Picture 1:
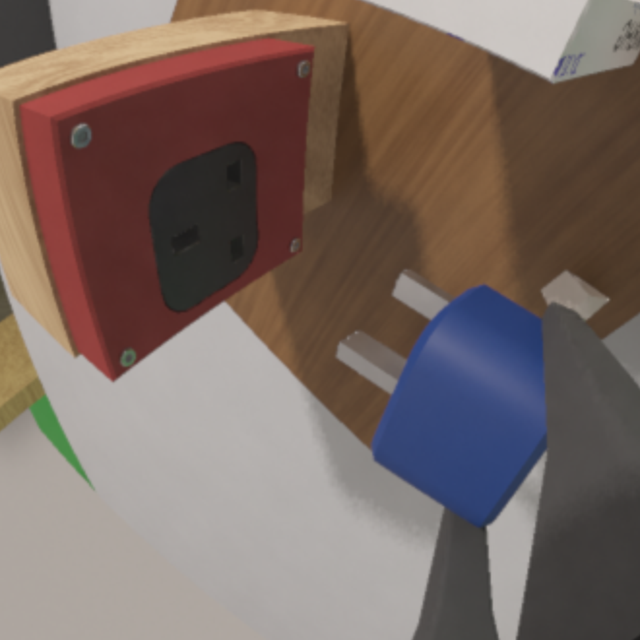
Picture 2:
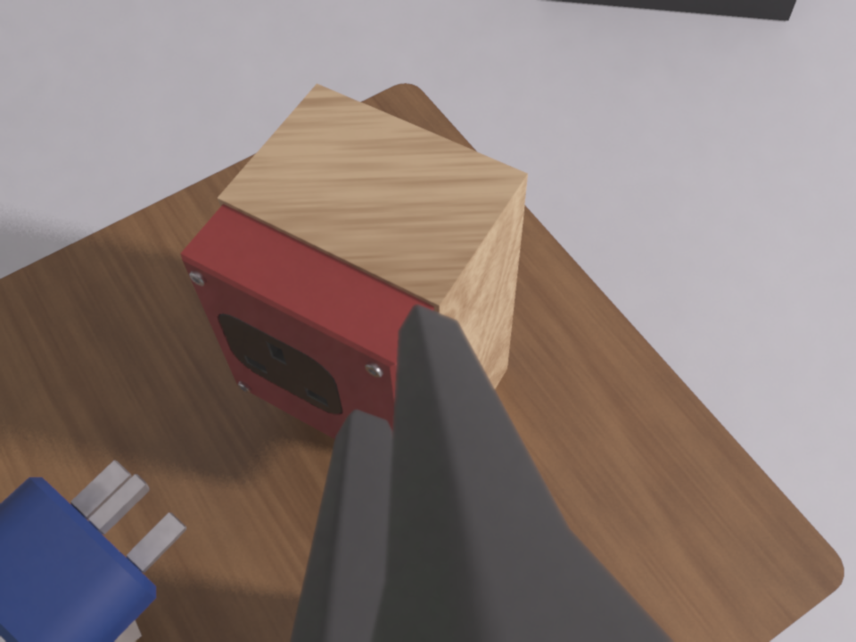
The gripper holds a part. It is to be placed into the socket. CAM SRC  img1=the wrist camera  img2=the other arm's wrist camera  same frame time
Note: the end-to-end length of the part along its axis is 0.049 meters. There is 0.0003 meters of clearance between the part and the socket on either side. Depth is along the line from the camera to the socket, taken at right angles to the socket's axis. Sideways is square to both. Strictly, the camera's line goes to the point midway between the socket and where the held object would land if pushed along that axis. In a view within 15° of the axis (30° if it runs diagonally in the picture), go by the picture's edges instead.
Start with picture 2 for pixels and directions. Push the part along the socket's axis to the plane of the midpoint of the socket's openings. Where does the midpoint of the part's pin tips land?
(248,355)

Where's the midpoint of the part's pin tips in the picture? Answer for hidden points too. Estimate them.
(147,487)

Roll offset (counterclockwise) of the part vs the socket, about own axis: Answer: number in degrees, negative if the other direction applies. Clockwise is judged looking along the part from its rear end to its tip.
-13

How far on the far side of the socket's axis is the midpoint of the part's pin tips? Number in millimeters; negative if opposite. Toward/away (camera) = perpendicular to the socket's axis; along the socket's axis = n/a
+10

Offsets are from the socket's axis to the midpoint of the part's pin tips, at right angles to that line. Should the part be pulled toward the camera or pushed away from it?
pulled

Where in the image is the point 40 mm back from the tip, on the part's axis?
(30,600)

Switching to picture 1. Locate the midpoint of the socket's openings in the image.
(209,227)

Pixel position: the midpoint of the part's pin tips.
(363,330)

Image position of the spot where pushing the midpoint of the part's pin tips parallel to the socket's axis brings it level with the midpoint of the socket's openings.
(227,261)

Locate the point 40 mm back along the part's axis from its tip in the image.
(508,423)

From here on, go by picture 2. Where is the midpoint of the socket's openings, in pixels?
(280,365)

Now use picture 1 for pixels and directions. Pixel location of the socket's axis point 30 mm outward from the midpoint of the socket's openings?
(292,268)

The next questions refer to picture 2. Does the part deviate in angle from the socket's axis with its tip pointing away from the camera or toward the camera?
Toward

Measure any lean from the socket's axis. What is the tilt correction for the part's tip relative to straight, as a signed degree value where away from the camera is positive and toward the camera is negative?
+4°

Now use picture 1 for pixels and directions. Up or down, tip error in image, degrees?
Up 7°

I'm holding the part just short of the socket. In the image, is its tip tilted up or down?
Up
